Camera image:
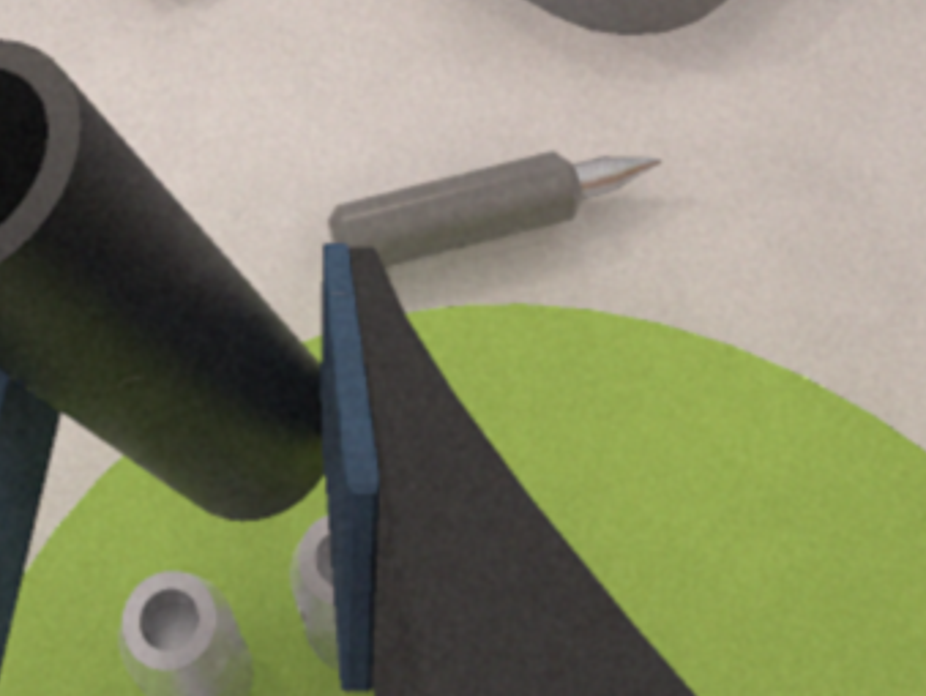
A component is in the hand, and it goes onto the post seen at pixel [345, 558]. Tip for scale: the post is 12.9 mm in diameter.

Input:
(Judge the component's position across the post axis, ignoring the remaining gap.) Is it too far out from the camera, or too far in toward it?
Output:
Too far out from the camera, 4.7 mm.
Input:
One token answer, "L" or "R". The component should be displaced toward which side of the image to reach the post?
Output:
R
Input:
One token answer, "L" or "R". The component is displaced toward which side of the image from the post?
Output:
L
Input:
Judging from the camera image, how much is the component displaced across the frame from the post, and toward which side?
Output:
5.8 mm toward the left
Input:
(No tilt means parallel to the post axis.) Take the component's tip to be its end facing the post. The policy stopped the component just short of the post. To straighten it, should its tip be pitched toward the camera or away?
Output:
Its tip should be pitched toward the camera.
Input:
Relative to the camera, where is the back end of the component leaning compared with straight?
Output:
Toward the camera
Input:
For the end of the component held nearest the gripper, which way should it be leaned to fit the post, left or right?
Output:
right
